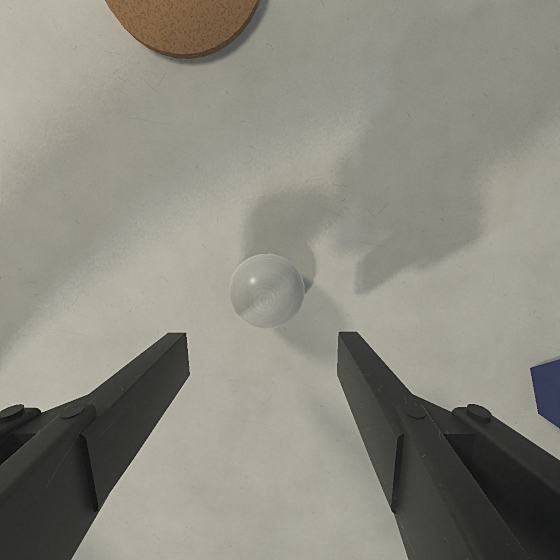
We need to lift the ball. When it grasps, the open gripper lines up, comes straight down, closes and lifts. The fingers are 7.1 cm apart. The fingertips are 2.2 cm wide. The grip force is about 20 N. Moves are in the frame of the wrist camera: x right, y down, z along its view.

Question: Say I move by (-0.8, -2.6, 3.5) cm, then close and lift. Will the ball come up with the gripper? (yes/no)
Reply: yes

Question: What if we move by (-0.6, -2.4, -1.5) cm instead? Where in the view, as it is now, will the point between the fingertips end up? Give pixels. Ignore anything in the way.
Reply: (246, 308)

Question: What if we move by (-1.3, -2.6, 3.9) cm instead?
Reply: (246, 295)

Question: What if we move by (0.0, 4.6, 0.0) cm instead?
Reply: (262, 451)

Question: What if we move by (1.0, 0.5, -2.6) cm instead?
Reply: (285, 389)

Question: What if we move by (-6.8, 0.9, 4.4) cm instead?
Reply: (163, 346)

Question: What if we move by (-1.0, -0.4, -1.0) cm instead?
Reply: (237, 353)
